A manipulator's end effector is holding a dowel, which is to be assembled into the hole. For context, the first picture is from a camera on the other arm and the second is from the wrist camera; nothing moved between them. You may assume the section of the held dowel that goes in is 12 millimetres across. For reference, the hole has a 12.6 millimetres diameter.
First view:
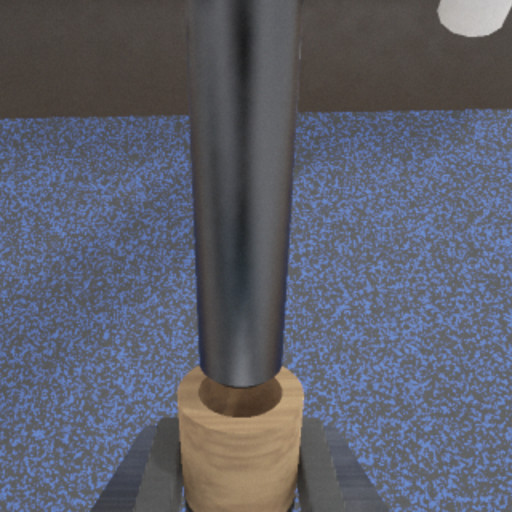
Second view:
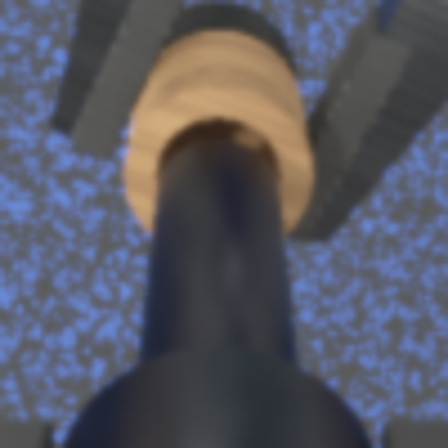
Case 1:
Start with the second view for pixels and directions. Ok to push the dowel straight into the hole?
Yes. It's lined up and straight, so slide it straight in.
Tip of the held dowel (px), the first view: (240, 371)
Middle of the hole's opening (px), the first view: (240, 390)
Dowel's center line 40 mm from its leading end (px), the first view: (243, 59)
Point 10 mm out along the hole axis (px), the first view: (240, 332)
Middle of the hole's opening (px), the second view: (218, 176)
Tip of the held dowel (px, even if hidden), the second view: (218, 190)
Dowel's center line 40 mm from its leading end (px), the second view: (217, 421)
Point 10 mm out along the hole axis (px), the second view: (218, 218)
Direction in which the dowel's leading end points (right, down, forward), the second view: [0.00, -0.33, 0.95]
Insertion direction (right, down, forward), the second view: [0.00, -0.33, 0.94]
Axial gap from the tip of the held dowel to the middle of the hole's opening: 3 mm
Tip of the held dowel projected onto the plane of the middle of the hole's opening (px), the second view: (218, 176)
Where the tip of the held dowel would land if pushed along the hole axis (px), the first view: (240, 390)
